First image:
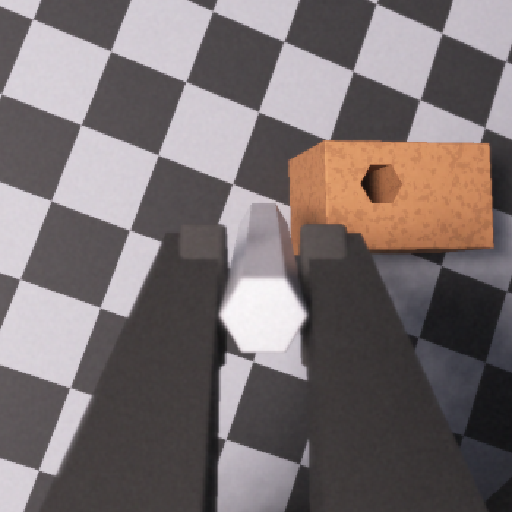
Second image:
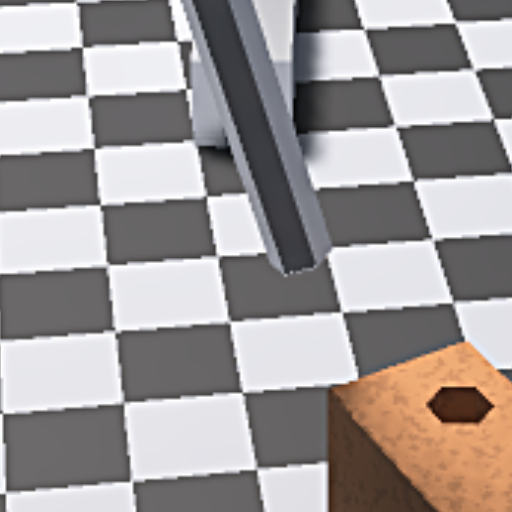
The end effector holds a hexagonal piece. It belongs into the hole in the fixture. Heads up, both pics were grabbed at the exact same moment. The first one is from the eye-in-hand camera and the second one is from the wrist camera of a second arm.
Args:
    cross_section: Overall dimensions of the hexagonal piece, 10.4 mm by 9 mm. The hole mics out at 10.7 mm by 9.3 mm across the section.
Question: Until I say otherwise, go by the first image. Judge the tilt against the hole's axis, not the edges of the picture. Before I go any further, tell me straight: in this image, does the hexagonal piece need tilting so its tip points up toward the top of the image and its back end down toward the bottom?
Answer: No
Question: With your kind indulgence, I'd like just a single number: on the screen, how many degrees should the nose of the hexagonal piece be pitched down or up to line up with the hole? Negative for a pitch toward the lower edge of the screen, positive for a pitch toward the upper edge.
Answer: -7°
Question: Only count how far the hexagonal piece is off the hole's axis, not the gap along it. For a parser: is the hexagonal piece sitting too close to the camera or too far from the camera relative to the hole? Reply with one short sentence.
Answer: It is too close to the camera.
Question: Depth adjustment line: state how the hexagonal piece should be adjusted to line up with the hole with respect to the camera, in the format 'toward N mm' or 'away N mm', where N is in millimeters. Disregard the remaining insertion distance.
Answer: away 33.4 mm
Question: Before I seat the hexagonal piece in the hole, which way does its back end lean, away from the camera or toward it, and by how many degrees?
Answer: Toward the camera, by 16 degrees.
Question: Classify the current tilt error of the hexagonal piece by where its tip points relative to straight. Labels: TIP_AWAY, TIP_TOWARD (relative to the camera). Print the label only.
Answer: TIP_AWAY
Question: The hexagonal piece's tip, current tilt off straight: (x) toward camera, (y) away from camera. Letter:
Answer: y
